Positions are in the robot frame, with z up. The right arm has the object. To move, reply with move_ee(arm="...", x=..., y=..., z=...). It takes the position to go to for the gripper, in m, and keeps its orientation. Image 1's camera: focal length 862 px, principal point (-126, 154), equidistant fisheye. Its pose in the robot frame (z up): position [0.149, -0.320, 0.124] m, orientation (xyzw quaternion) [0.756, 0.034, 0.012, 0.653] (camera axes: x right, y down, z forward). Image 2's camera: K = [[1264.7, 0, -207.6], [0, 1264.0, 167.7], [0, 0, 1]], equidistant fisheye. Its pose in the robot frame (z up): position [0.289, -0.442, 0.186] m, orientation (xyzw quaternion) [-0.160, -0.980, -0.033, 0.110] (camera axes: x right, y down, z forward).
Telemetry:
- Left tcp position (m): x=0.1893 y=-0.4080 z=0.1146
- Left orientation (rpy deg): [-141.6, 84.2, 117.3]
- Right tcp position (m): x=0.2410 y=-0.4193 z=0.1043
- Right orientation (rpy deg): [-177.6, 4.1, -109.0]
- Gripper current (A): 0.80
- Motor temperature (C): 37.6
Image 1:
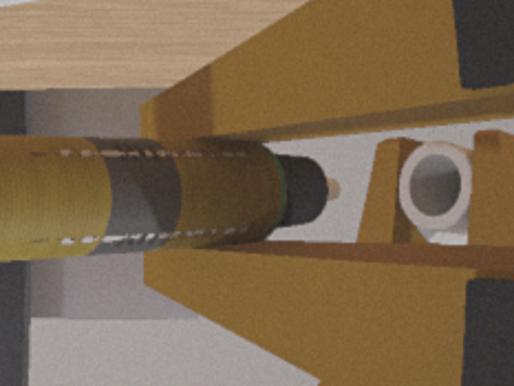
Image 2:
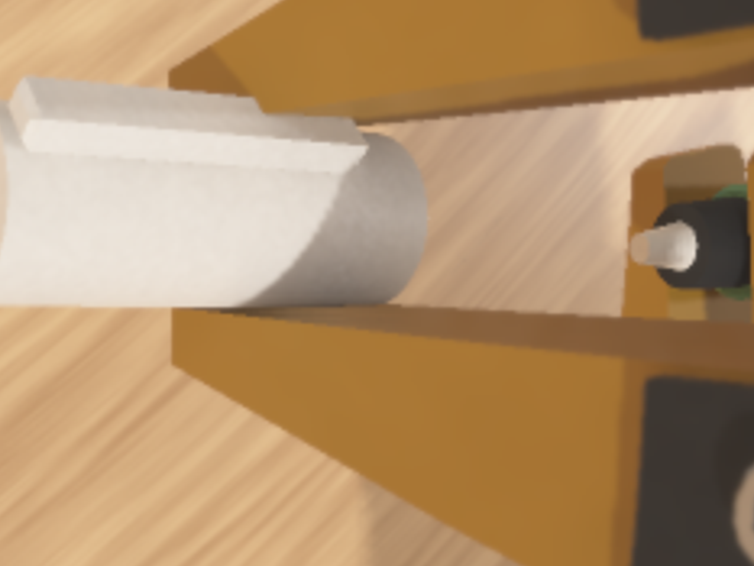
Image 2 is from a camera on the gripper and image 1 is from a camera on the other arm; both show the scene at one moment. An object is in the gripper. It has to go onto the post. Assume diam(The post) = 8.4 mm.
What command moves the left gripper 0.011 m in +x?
move_ee(arm="left", x=0.2003, y=-0.4080, z=0.1146)
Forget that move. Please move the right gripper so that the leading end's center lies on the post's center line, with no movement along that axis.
move_ee(arm="right", x=0.2420, y=-0.4164, z=0.1046)
